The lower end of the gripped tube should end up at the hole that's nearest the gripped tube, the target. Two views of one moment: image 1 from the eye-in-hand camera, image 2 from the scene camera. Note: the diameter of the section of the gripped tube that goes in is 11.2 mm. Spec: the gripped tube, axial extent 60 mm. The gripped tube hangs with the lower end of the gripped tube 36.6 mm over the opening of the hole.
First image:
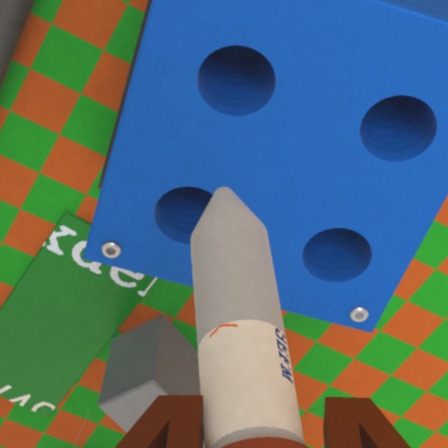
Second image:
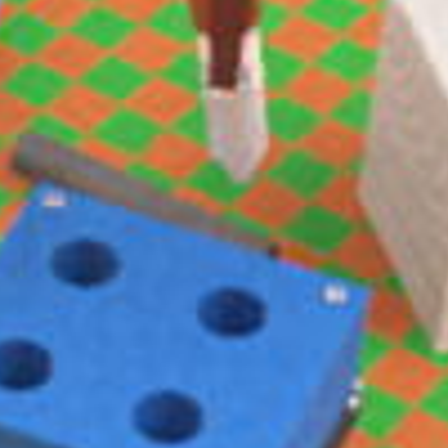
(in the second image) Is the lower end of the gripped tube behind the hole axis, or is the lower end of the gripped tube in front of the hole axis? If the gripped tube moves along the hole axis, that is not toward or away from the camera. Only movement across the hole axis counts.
Behind

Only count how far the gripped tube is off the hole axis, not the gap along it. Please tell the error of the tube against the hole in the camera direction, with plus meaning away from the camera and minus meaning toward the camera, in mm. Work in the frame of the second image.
+1 mm

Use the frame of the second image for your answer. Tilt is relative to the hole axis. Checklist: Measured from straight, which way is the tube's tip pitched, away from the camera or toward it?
The tip is pitched 7° away from the camera.

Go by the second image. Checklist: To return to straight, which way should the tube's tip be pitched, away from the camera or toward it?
The tip should be pitched 7° toward the camera.

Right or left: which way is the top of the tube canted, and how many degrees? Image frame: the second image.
Left, 8 degrees

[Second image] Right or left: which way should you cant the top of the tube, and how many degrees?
Right, 8 degrees

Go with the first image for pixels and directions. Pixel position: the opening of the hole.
(236, 81)

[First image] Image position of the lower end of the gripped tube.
(223, 193)

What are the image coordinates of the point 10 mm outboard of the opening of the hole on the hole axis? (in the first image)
(234, 106)

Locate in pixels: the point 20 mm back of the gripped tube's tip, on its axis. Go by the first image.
(235, 292)

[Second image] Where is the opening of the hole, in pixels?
(231, 312)

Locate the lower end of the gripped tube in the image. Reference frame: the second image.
(241, 177)

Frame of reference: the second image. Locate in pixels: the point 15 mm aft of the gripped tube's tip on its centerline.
(236, 126)

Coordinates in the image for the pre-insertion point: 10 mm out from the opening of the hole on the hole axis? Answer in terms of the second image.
(235, 277)

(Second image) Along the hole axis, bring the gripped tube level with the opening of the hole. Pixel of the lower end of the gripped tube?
(228, 309)

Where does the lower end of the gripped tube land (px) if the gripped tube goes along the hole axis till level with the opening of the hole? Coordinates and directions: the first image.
(231, 85)
